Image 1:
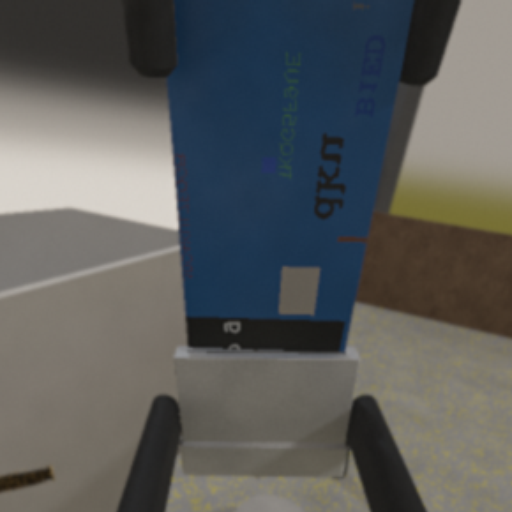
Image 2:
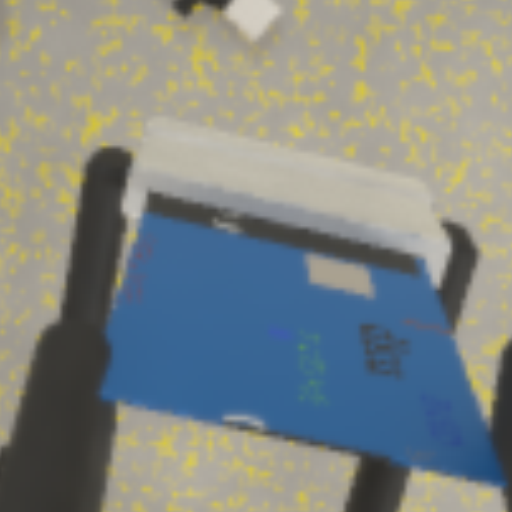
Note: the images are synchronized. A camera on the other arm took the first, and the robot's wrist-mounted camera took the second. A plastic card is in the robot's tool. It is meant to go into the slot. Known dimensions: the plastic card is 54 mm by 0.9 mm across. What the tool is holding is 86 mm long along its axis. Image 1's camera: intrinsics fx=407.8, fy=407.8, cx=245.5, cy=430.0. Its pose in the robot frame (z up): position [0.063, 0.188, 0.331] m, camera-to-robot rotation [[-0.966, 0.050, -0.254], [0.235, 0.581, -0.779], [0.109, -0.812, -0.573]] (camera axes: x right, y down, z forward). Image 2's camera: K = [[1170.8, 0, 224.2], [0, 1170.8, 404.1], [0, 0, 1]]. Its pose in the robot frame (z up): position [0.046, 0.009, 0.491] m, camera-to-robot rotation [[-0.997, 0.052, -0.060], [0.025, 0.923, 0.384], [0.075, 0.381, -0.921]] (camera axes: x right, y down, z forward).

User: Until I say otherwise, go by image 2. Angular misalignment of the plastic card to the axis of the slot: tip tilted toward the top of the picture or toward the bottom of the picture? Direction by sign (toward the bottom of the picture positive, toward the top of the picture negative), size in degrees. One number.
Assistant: -4.0

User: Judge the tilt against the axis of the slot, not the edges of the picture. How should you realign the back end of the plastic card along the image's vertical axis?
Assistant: Tilt it up

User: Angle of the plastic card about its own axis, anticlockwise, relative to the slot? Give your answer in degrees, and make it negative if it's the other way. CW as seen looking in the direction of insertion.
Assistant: 0.0

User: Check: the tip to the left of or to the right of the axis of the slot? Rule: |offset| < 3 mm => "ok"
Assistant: ok

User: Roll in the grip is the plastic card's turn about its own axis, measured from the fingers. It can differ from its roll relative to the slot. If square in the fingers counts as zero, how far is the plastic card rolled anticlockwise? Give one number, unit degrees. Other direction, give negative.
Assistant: -12.9
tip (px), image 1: (266, 350)
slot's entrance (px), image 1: (266, 352)
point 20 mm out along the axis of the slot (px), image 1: (268, 293)
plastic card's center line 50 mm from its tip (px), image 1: (276, 182)
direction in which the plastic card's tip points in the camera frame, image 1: [-0.02, 0.77, 0.64]
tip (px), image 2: (286, 229)
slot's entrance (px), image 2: (286, 228)
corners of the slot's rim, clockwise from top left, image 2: (150, 190), (423, 257), (421, 266), (148, 200)
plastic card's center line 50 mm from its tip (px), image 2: (293, 329)
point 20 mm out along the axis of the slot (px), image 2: (288, 256)
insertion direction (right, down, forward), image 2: [0.03, -0.38, 0.93]
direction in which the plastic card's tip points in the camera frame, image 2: [0.03, -0.44, 0.90]
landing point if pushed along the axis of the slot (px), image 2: (286, 228)
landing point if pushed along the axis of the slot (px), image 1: (266, 351)

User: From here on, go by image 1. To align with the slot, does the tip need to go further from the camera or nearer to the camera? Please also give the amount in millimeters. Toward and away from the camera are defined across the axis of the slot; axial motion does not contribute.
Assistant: nearer, 0.1 mm
